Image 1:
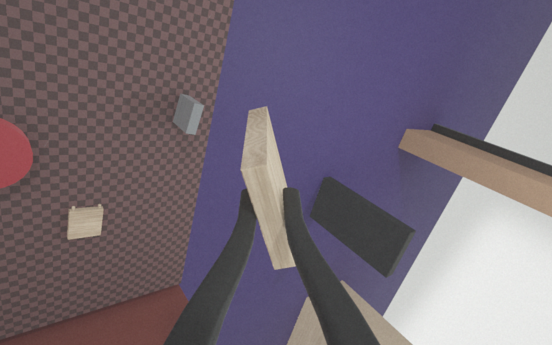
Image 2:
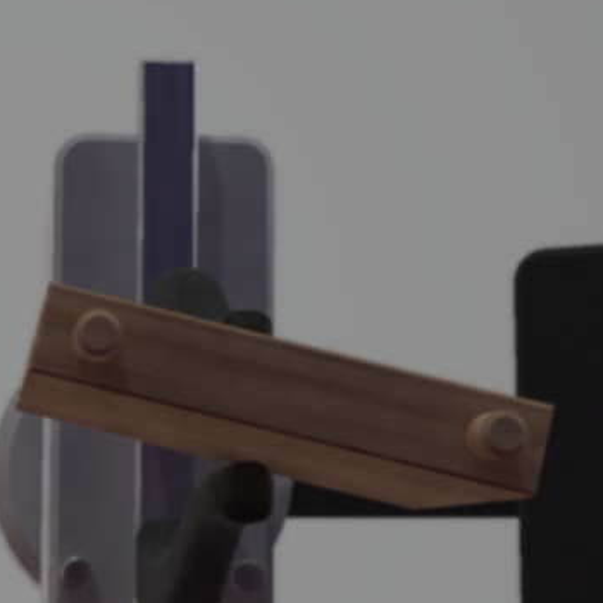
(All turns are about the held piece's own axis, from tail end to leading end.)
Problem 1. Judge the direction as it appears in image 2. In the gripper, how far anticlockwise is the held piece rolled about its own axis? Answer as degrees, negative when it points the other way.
-13.0

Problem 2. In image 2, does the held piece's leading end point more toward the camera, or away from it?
toward
